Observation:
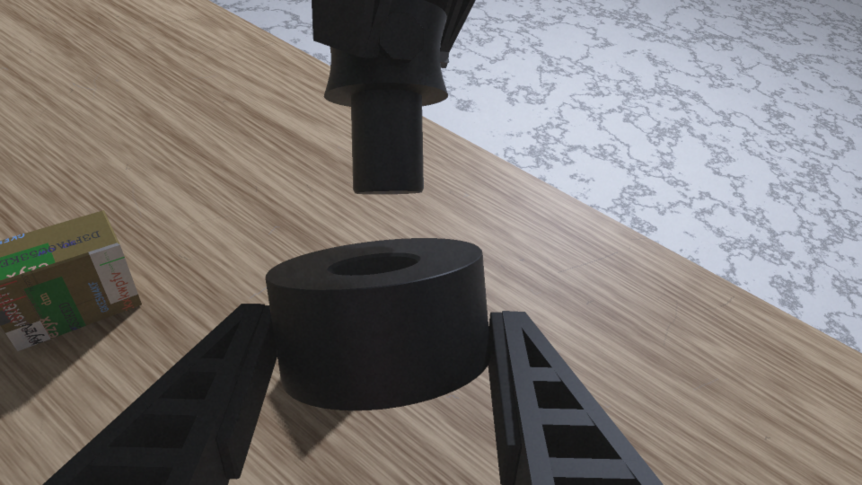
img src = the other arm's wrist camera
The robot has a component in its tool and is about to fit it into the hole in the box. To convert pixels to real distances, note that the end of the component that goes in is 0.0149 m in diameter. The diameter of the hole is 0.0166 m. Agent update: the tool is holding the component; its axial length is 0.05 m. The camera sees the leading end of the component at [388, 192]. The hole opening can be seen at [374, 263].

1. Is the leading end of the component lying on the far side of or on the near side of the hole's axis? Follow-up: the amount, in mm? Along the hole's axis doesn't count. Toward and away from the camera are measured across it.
Far side, 14 mm

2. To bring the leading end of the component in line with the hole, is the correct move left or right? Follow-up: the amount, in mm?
Left, 4 mm

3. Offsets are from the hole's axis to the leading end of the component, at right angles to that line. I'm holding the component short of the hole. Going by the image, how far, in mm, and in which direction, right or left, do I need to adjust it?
4 mm, left

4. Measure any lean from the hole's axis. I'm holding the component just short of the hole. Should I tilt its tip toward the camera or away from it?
Away from the camera.

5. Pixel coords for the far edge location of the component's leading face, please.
[387, 194]

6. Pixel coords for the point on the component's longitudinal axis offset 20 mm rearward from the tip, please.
[386, 97]

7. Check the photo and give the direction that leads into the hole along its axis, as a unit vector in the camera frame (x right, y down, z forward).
[0.10, 0.98, 0.19]

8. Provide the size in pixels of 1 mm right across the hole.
5.3

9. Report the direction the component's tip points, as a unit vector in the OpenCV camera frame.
[0.02, 1.00, 0.04]

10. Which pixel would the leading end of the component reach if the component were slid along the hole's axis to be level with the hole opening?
[394, 246]

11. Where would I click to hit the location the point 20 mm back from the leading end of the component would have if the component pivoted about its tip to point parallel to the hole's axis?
[378, 96]

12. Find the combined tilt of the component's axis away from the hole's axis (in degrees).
10°
